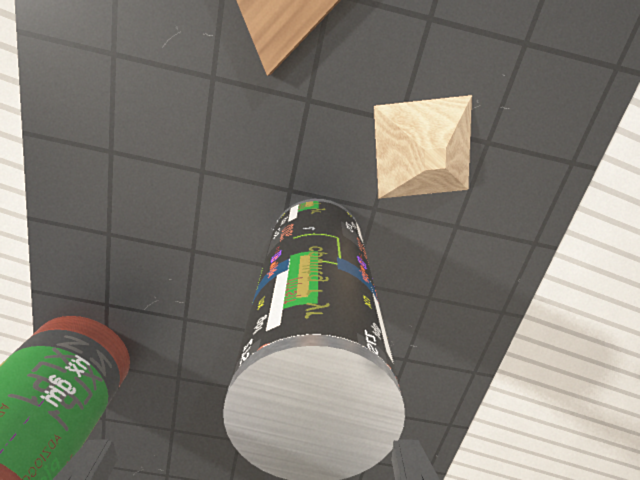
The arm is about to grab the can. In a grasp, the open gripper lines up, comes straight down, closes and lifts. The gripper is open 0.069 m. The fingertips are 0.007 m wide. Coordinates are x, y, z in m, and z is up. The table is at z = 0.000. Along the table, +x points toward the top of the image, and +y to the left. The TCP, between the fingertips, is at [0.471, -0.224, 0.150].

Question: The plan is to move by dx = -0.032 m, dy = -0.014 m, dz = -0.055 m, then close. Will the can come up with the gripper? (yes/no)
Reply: no

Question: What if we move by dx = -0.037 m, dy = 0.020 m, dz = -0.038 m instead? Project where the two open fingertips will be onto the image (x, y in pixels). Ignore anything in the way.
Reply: [127, 434] and [313, 434]

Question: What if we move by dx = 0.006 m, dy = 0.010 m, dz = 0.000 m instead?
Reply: [72, 433] and [354, 433]
